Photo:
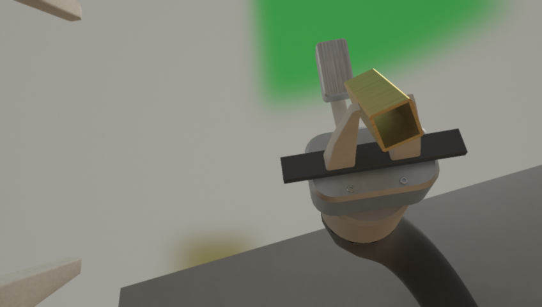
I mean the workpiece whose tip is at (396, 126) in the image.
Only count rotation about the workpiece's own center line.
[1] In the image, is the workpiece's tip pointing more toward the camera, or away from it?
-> toward
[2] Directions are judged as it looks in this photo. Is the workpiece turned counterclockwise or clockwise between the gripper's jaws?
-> counterclockwise
